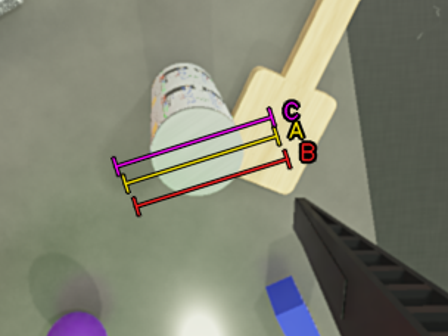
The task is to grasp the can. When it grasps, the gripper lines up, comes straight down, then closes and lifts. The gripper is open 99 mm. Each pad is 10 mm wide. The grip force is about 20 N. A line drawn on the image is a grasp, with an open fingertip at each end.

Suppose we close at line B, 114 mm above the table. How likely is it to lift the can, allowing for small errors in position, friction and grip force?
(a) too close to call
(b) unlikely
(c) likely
b
